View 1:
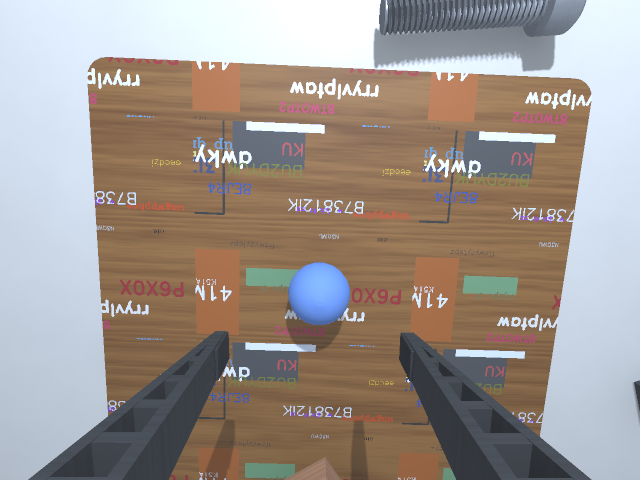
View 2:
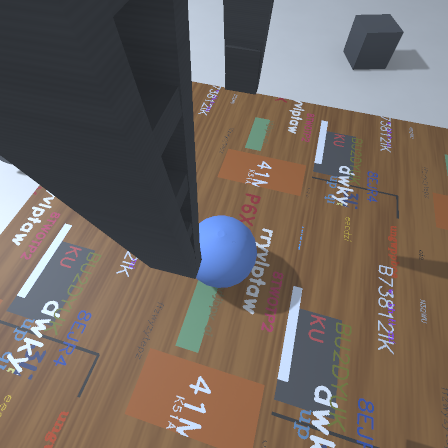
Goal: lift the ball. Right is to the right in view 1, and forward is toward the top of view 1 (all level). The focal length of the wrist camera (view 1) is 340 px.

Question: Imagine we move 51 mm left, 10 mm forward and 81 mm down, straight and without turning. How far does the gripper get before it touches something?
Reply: About 66 mm

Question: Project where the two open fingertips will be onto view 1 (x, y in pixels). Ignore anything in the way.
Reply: (181, 273) and (292, 274)

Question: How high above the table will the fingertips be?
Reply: 14 mm

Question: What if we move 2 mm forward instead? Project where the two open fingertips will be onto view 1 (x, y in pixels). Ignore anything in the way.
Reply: (228, 340) and (399, 341)

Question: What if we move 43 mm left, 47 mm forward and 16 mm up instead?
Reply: (90, 241) and (295, 243)

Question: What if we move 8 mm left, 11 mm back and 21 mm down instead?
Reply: (225, 346) and (372, 347)

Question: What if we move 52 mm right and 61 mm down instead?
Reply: (341, 297) and (460, 298)
